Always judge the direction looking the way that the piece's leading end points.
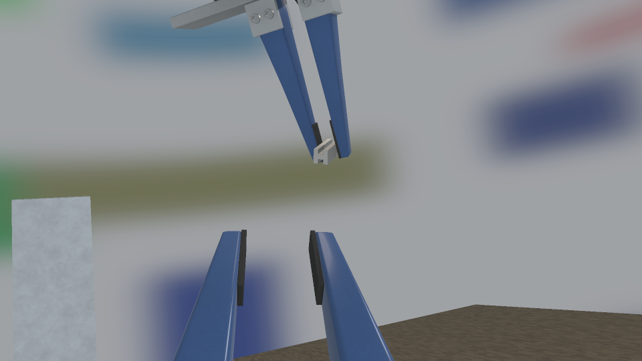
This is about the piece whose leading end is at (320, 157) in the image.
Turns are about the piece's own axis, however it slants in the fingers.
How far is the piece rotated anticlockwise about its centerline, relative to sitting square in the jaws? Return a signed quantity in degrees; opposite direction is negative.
16

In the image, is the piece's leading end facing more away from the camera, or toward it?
toward

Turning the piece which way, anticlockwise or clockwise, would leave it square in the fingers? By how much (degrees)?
16° clockwise
